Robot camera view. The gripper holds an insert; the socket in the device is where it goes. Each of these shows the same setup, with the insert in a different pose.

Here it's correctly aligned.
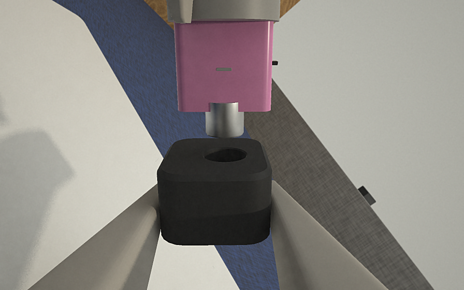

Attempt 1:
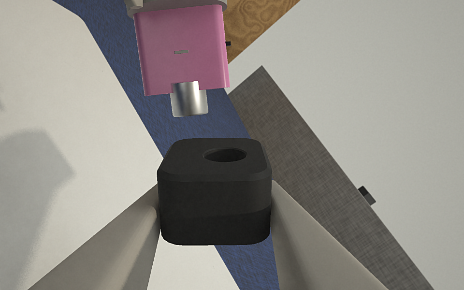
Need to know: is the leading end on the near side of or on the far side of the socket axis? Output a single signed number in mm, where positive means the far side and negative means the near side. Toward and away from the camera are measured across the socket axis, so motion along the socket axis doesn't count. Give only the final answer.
10
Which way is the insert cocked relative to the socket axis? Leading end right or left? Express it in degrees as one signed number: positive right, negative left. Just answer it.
5
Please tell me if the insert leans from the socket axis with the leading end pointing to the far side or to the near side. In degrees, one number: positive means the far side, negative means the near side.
-9
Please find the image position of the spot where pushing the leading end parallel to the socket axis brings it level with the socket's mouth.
(192, 146)
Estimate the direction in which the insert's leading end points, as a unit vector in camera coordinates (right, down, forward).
[0.10, 0.98, 0.16]

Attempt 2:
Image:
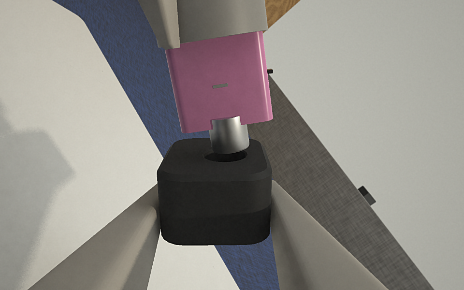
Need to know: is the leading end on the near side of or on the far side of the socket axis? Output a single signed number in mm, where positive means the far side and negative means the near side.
-2
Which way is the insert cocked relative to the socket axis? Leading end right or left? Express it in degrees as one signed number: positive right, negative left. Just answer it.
9
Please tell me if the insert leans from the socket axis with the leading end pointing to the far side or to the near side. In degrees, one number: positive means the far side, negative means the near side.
-1
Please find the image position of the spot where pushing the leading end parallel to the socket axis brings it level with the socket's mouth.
(230, 155)
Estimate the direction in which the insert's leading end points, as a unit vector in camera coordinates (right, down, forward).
[0.15, 0.94, 0.29]

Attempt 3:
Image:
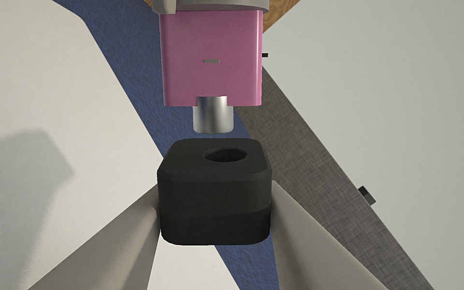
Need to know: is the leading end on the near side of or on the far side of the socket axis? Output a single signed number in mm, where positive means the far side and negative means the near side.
-5
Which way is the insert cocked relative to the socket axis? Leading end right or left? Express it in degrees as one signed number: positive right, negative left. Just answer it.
0
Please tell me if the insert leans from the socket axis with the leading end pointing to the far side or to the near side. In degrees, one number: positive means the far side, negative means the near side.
-2
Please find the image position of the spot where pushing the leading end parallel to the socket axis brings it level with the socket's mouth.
(214, 159)
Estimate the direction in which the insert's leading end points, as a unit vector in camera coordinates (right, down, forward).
[0.00, 0.96, 0.26]

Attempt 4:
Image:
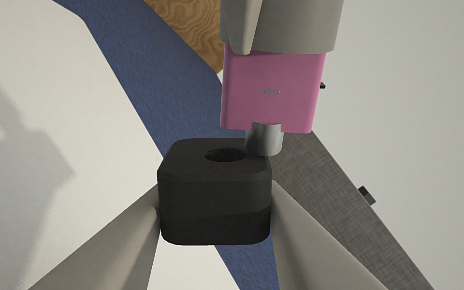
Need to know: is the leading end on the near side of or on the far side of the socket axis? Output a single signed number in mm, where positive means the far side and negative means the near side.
1
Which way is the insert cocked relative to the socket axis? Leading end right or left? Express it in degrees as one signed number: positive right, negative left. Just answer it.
-4
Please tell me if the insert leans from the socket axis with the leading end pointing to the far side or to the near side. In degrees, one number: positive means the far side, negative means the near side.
9
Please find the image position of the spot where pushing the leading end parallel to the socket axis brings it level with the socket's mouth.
(262, 153)
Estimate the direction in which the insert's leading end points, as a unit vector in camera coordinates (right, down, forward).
[-0.07, 0.89, 0.45]

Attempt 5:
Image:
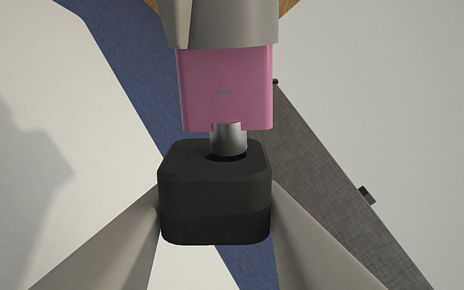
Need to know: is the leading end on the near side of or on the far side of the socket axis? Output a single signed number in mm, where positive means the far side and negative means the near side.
2
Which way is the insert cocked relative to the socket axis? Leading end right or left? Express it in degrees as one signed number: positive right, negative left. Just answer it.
2
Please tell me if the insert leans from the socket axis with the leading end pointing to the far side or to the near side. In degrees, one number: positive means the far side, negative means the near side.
3
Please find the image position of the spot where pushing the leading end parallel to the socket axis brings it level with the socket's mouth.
(228, 152)
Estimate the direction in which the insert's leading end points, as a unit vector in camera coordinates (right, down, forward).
[0.04, 0.93, 0.36]

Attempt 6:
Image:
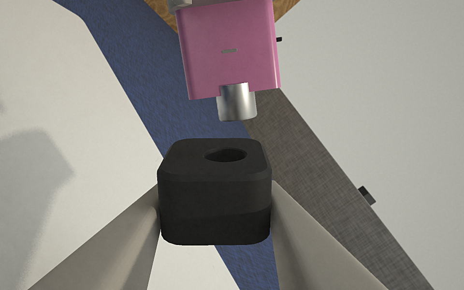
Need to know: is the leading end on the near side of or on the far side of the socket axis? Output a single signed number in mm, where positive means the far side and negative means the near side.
0
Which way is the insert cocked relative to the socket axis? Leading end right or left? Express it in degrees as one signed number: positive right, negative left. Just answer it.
8
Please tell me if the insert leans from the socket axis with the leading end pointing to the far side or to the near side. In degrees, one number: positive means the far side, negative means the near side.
-5
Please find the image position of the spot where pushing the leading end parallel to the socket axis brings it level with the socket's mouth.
(238, 153)
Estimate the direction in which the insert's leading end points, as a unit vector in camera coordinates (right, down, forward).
[0.14, 0.97, 0.22]

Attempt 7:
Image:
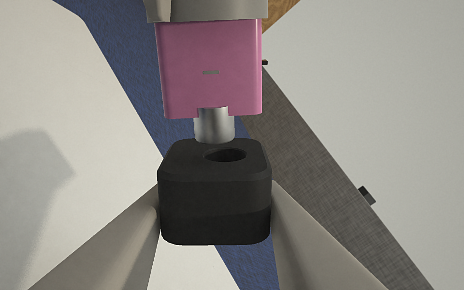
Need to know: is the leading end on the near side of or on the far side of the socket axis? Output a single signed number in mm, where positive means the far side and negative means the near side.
-6
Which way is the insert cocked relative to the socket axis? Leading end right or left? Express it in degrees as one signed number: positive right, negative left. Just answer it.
2
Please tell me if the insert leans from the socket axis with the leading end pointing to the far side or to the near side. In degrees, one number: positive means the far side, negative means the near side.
3
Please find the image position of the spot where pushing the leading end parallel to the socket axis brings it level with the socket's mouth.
(215, 159)
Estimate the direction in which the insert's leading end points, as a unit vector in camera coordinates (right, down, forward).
[0.04, 0.94, 0.35]
